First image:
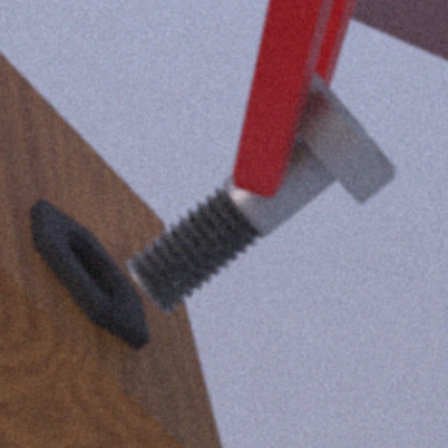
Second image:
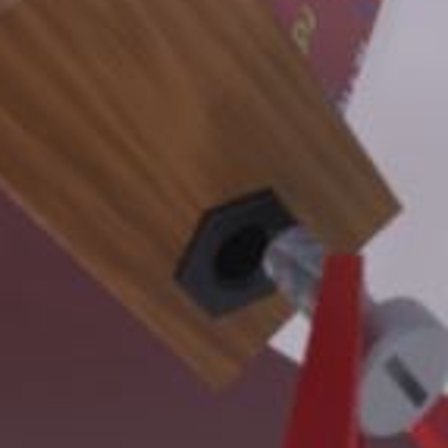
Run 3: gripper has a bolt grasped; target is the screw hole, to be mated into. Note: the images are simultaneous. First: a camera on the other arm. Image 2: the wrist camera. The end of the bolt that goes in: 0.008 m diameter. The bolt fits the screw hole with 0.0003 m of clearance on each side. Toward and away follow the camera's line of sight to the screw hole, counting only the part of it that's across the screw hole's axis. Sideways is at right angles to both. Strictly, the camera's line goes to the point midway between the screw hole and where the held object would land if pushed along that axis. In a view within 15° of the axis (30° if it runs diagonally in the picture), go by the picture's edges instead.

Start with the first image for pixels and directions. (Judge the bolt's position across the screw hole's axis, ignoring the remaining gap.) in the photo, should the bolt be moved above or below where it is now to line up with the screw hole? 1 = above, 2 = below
1
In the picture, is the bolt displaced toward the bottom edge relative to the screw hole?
Yes
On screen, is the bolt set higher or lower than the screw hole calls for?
lower
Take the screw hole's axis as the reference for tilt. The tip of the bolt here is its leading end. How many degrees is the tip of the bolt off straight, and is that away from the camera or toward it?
3.4°, toward the camera
